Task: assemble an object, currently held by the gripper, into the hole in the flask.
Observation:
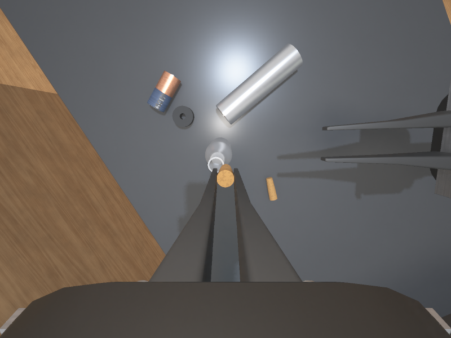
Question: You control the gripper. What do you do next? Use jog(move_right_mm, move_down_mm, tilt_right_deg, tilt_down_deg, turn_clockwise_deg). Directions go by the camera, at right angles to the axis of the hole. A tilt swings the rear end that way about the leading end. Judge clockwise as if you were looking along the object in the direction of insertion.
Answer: jog(-8.8, -1.2, 0, 1, 0)
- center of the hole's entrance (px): [215, 165]
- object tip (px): [225, 169]
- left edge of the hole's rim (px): [209, 165]
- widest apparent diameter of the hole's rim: 13 px
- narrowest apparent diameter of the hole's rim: 13 px
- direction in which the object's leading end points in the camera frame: [0.01, -0.18, 0.98]
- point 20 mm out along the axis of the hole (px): [214, 169]
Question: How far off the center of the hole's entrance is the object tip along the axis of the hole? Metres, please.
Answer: Unclear from nearly end-on: roughly 0.0000 to 0.0180 m. A side view would settle it.
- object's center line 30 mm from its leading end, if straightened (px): [225, 177]
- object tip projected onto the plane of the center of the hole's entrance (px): [225, 166]
